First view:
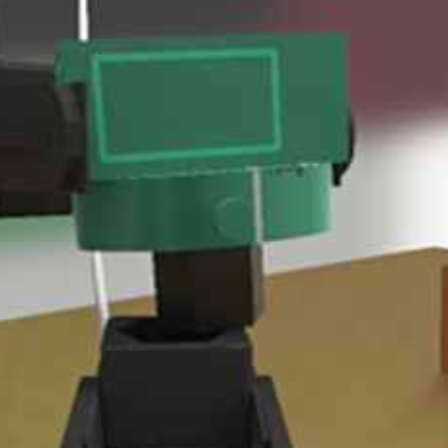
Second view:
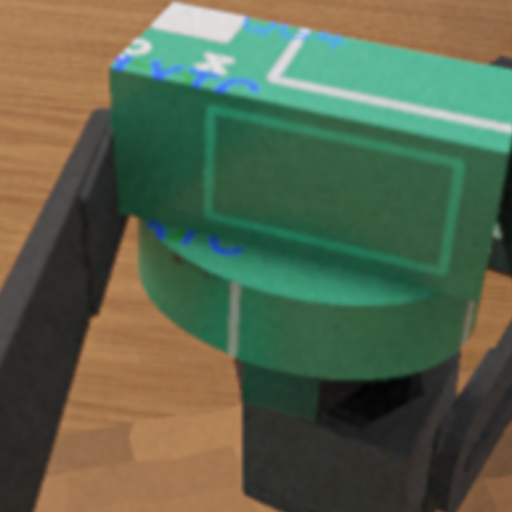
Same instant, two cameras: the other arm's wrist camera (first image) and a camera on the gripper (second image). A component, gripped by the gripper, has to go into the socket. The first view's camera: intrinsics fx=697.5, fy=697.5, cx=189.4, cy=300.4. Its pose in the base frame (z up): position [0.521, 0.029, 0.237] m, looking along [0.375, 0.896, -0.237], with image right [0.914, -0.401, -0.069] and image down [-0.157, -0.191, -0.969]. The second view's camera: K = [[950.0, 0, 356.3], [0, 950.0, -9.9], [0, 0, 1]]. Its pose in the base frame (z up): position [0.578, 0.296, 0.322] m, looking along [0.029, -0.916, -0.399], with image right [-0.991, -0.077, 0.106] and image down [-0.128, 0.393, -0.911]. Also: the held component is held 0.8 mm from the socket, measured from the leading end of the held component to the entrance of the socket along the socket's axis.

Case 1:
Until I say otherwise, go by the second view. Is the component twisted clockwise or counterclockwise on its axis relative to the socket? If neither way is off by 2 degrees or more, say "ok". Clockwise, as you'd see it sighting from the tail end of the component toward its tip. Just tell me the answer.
counterclockwise
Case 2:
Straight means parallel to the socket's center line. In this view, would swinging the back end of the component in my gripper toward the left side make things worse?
No
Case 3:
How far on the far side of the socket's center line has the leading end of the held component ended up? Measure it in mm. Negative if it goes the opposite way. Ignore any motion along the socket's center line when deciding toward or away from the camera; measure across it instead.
-1
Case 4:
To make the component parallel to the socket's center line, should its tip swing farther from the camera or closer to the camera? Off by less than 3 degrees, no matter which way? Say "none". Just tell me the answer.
none
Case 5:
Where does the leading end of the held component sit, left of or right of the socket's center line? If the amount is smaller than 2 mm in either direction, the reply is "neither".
left
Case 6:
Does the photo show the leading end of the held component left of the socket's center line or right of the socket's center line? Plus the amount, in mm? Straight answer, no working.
left, 10 mm
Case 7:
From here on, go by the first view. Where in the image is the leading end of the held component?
(212, 319)
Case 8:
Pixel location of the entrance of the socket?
(174, 329)
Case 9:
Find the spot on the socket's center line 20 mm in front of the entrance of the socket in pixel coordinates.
(173, 239)
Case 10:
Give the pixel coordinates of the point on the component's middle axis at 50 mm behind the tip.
(198, 93)
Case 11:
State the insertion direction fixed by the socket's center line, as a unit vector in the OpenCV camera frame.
[0.01, 0.98, 0.22]
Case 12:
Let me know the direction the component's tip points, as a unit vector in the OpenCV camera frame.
[0.06, 0.98, 0.21]
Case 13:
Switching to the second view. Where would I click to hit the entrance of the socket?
(354, 367)
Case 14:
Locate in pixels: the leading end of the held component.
(298, 364)
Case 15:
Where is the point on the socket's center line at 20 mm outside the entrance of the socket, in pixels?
(358, 277)
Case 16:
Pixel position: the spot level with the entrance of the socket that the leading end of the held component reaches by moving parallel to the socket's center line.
(297, 368)
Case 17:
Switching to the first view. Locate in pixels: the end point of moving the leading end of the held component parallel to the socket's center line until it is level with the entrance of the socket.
(212, 323)
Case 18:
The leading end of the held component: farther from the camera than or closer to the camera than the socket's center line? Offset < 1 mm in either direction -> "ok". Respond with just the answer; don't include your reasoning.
farther
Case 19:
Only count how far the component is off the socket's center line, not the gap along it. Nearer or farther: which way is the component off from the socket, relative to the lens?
Farther
